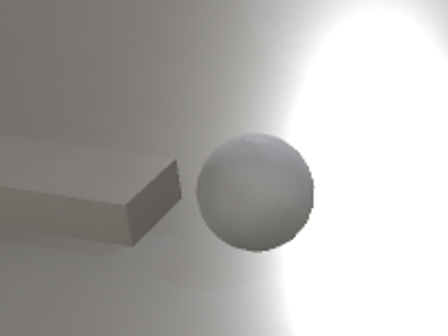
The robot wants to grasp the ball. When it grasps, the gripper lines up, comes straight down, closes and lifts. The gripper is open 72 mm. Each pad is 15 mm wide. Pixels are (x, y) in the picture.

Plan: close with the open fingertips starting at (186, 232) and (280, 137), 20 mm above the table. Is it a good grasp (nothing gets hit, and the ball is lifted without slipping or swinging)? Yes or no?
Yes
